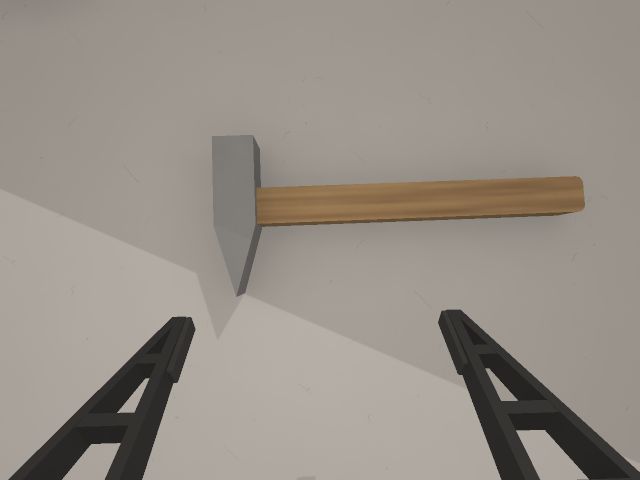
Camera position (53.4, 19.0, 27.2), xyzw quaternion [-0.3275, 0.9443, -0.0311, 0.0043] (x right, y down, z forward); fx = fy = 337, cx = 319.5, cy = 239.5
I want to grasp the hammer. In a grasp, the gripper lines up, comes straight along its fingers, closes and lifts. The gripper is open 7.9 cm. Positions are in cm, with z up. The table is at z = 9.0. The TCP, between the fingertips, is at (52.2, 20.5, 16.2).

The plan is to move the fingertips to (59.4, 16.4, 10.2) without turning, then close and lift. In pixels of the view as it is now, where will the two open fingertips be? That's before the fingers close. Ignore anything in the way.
(180, 150) and (334, 147)

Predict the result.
It's held firmly, and lifts cleanly.

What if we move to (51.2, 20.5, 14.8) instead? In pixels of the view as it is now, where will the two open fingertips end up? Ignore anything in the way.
(229, 333) and (448, 327)

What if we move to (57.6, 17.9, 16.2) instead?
(117, 157) and (356, 153)

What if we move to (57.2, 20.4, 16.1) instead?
(80, 226) and (321, 220)

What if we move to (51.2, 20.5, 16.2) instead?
(218, 342) and (463, 335)

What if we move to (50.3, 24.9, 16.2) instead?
(151, 473) and (404, 465)

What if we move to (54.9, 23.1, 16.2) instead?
(77, 335) and (325, 329)
